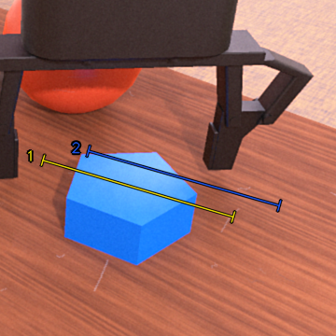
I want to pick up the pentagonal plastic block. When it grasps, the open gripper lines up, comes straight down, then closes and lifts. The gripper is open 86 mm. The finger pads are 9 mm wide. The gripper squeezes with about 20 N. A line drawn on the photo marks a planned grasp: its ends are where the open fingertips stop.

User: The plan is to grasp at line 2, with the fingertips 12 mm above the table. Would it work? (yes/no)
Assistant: no
